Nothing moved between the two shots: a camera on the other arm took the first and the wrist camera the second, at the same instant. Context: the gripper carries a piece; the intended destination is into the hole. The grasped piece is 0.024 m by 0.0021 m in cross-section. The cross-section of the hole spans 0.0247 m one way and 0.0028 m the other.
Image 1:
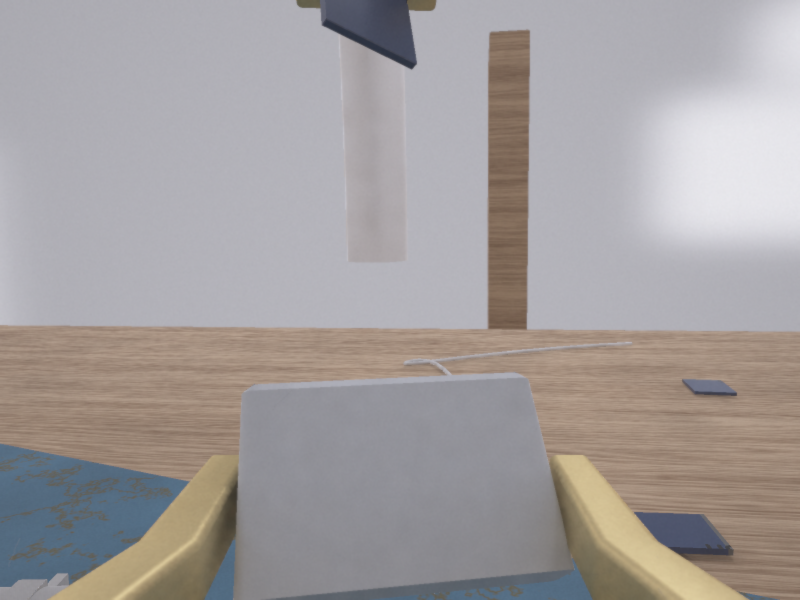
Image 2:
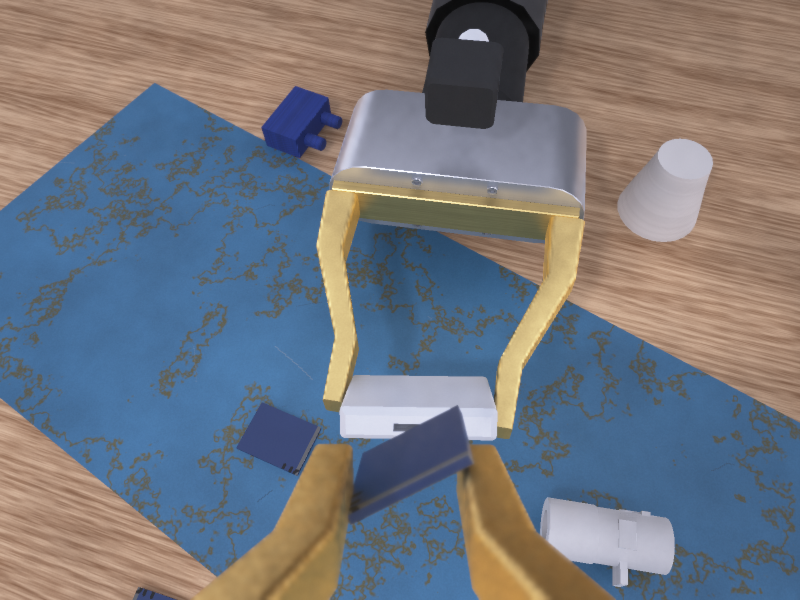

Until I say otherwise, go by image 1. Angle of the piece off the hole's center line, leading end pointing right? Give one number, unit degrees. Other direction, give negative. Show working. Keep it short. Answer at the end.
Leading end at [371, 45]
10 mm back along its center line: [368, 15]
If it were straight, that would be at [368, 19]
The difference has a component of 0.3 px right
At about 4.32 px/mm, that's 0.3 / 4.32 = 0.1 mm
Its tail end leans asin(0.1 / 10) = 1° that way, so its leading end points left
Answer: -1
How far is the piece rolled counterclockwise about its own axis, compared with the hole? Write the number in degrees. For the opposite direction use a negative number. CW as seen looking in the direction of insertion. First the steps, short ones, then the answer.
Across its leading end, its midline runs from [323, 22] to [414, 67]
Matched to the hole, that would run from [317, 44] to [424, 47]
So it's rolled about 28° counterclockwise
Answer: 28
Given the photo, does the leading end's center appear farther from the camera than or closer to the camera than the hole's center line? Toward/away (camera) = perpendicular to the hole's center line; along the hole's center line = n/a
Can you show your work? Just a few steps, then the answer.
Image 1: leading end at [371, 45], hole at [367, 388]
Image 2: leading end at [412, 433], hole at [428, 428]
Let g be the gap along the axis, d the offset away from image 1's camera, and s the offset to the right in image 1
s ≈ 8.1 mm
In image 1 it looks 75.3 mm out along the axis: 0.91 g - 0.42 d + 0.02 s = 75.3
In image 2 it looks 1.1 mm out along the axis: 0.39 g + 0.91 d - 0.14 s = 1.1
Solving: g = 69.9 mm, d = -27.5 mm
Answer: closer
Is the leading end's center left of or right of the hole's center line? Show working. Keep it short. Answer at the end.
Leading end at [371, 45], hole at [367, 388]
Gap along the axis ≈ 70.1 mm
Pushed straight in, it lands at [405, 310]
Its miss has a component of 45.2 px right
Scale that way ≈ 5.59 px/mm
Offset = 45.2 / 5.59 = 8.1 mm
Answer: right
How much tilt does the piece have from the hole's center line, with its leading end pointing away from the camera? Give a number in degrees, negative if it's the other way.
6
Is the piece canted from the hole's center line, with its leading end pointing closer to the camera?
no
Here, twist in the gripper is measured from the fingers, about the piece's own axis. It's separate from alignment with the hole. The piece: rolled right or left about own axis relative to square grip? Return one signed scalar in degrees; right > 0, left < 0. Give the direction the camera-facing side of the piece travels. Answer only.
28
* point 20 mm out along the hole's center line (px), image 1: [360, 304]
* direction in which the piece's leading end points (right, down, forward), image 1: [0.10, 0.89, -0.45]
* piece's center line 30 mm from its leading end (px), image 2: [409, 485]
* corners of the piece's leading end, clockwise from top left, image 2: [362, 452], [457, 404], [461, 412], [367, 460]
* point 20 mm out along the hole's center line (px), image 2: [428, 453]
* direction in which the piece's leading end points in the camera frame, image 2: [0.04, -0.09, 1.00]
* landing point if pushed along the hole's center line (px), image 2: [416, 348]
